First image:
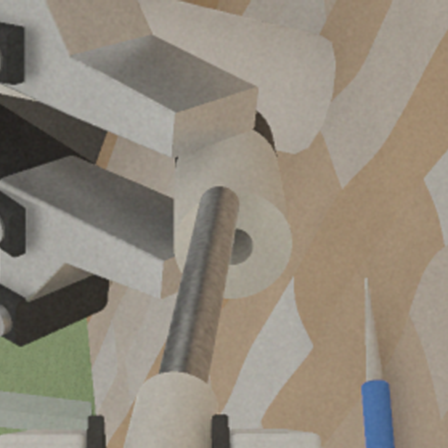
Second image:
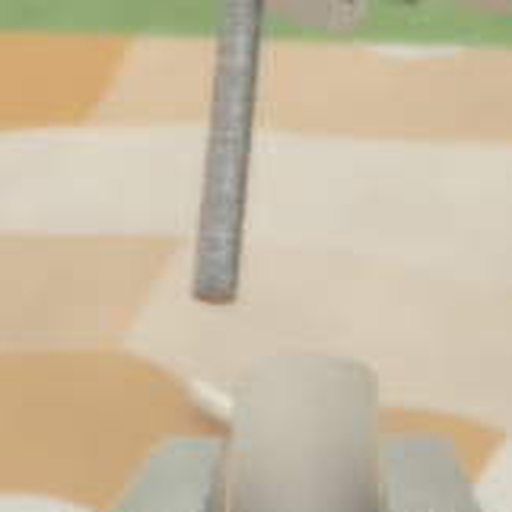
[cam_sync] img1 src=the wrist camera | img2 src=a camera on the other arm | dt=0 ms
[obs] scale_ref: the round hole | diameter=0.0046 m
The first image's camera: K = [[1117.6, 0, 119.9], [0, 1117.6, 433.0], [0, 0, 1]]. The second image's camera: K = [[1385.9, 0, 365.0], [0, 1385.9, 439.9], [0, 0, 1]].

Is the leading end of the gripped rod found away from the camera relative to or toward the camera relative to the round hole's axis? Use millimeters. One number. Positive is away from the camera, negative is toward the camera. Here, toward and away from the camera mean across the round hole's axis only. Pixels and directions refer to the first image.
-8.8
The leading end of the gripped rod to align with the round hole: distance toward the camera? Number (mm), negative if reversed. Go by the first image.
-8.8
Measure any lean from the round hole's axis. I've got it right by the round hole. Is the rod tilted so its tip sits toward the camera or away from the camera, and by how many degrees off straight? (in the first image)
Tip toward the camera, 3°
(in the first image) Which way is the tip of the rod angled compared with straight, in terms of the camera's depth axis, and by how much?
Toward the camera, 3°
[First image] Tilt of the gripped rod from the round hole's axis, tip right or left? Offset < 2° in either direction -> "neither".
right
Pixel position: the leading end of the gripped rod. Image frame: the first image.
(219, 204)
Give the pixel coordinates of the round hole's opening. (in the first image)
(232, 246)
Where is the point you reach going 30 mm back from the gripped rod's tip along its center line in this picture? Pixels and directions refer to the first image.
(183, 374)
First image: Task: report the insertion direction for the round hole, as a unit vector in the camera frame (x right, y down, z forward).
[0.04, -0.59, 0.81]
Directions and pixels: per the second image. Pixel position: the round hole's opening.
(306, 384)
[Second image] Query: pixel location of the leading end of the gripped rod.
(214, 296)
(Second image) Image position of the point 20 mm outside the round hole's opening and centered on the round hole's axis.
(308, 197)
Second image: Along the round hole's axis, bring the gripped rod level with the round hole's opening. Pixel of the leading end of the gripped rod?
(211, 372)
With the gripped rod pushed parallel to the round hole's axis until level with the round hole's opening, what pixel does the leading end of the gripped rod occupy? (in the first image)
(217, 175)
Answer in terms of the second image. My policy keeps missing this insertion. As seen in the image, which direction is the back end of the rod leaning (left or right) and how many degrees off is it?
Right, 3 degrees
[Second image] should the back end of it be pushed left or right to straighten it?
left
